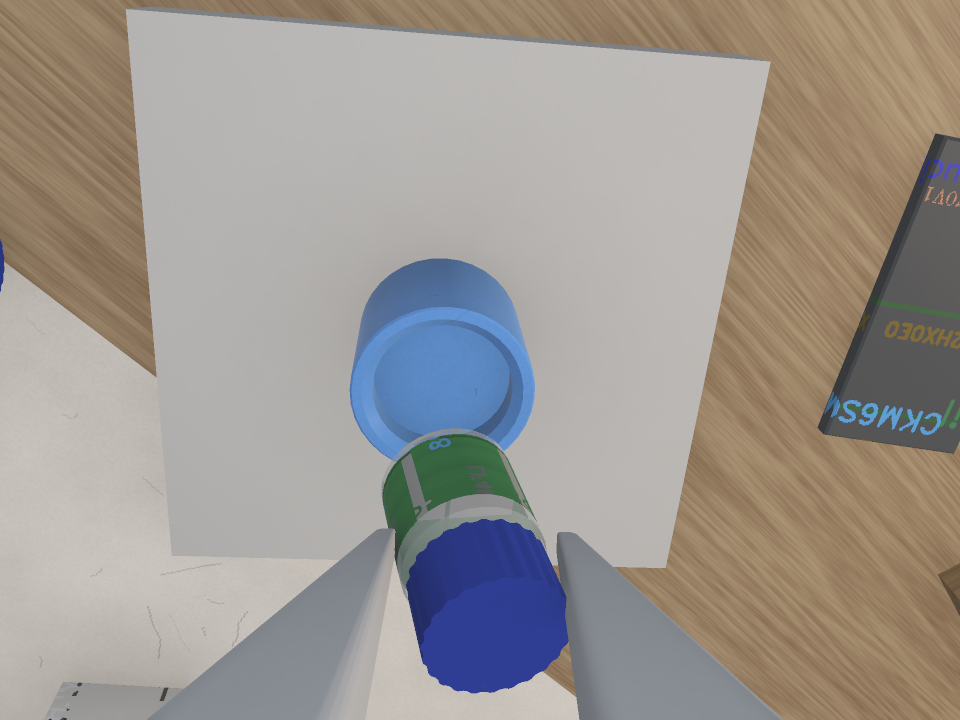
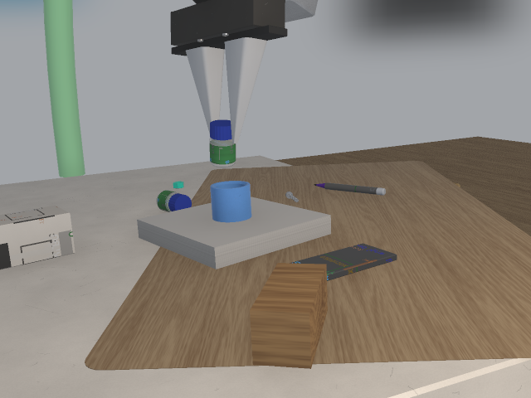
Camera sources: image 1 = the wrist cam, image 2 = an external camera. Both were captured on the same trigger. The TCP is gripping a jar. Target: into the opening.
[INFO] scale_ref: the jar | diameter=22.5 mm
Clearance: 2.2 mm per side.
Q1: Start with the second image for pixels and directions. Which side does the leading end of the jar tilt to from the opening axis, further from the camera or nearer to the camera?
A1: further

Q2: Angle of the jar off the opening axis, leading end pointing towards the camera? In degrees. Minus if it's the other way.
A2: -10.5

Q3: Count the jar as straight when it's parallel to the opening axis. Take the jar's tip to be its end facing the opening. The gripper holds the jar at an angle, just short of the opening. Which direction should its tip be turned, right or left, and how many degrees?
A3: Right, 2.8 degrees

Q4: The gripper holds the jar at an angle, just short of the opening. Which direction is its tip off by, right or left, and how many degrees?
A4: Left, 2.8 degrees

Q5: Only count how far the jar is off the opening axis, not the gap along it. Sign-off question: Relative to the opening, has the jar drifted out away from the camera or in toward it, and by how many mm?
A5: In toward the camera, 3.8 mm
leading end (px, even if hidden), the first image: (444, 477)
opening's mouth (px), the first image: (443, 394)
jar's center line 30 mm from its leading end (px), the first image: (486, 601)
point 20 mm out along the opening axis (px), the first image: (445, 447)
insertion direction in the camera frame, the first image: [-0.06, -0.41, 0.91]
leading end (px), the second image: (222, 164)
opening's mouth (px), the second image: (230, 184)
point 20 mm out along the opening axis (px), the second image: (228, 162)
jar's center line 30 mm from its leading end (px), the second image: (222, 130)
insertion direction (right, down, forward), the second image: [0.05, 0.97, 0.23]
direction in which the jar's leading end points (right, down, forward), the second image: [-0.02, 0.92, 0.40]
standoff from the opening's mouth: 19.3 mm
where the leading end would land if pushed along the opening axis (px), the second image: (224, 185)
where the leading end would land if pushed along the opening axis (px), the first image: (442, 423)
